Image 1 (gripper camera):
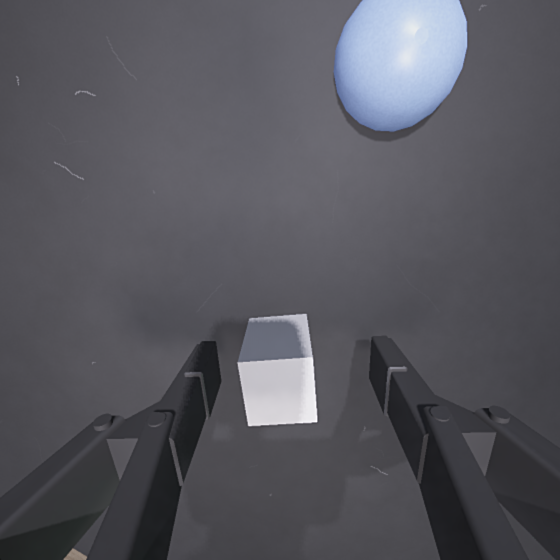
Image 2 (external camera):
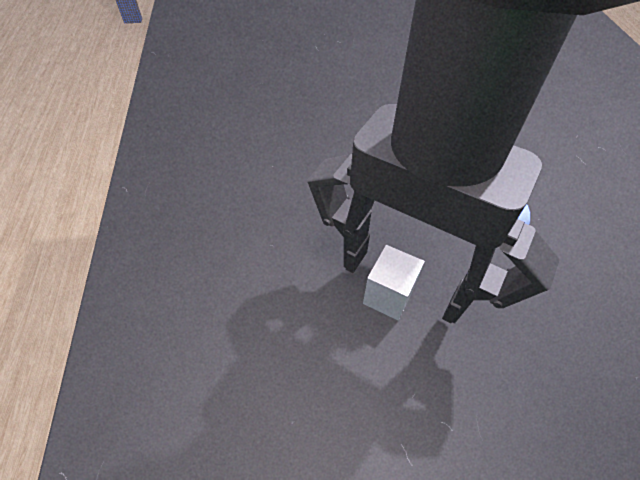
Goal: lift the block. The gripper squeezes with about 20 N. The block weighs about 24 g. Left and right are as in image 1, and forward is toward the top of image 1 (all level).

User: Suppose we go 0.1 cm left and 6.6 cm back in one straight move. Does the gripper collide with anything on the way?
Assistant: No
